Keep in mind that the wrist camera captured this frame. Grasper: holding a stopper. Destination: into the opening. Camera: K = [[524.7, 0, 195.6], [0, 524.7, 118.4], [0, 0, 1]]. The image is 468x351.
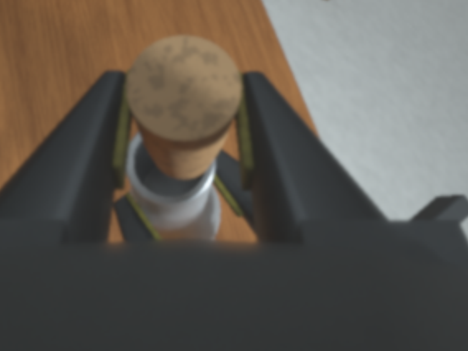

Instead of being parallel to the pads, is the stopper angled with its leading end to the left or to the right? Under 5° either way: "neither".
neither

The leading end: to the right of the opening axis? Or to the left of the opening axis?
Right

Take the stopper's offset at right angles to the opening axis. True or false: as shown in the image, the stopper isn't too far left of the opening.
True
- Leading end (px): [183, 148]
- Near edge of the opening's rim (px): [170, 197]
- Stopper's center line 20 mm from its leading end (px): [183, 113]
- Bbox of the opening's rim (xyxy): [133, 125, 207, 196]
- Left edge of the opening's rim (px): [133, 160]
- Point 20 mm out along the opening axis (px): [169, 131]
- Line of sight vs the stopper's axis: 17.3°
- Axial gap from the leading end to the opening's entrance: 10 mm
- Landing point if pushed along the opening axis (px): [182, 161]
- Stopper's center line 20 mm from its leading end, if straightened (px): [184, 113]
